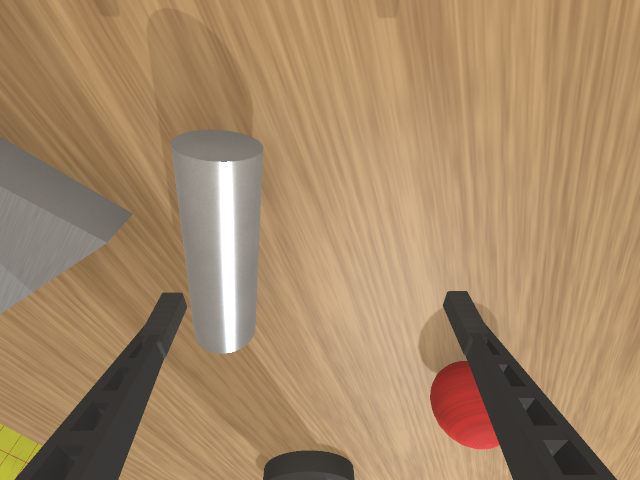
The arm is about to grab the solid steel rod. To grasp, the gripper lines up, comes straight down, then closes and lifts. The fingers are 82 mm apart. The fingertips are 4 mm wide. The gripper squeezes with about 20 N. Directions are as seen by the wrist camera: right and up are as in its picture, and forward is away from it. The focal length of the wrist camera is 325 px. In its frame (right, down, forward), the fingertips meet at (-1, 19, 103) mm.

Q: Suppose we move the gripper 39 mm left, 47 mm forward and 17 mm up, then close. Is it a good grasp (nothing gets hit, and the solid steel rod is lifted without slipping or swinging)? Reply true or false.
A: true

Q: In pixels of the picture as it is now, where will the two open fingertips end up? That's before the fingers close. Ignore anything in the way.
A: (143, 244) and (320, 243)

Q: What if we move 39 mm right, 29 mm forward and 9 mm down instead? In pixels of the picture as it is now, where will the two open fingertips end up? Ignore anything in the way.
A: (312, 309) and (514, 308)

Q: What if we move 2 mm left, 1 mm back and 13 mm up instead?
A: (178, 257) and (438, 256)
